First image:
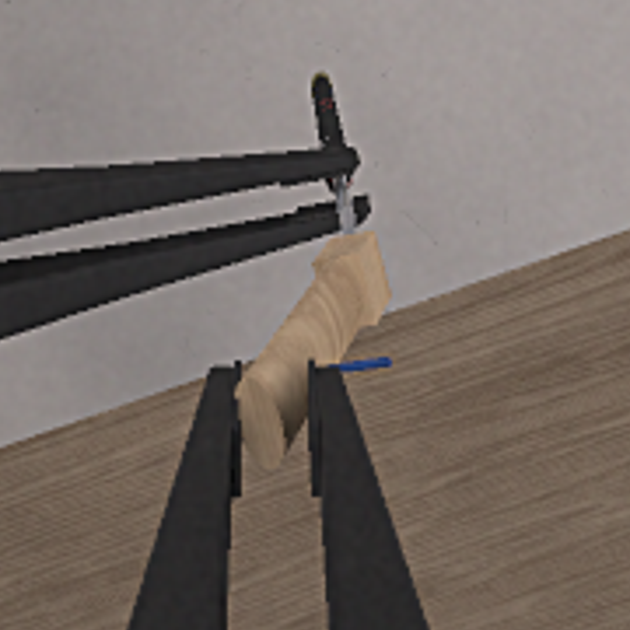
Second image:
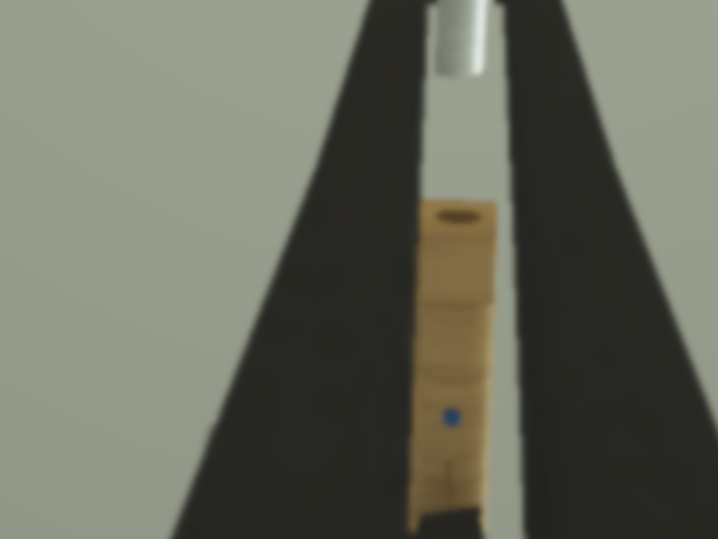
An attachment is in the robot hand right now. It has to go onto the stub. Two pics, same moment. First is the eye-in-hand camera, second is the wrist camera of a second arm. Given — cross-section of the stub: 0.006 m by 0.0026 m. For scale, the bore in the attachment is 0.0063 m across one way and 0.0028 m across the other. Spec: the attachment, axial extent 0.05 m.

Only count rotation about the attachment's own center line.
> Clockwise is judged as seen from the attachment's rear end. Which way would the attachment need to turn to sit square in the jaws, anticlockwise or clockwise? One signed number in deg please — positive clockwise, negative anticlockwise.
15
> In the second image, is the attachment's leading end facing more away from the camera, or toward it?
toward
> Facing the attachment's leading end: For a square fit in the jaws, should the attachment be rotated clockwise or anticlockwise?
anticlockwise
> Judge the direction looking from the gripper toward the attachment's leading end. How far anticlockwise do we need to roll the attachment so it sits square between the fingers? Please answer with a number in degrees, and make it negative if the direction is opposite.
-15
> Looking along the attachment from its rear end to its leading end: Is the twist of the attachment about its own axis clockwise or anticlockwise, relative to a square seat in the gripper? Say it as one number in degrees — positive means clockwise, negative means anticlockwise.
-15
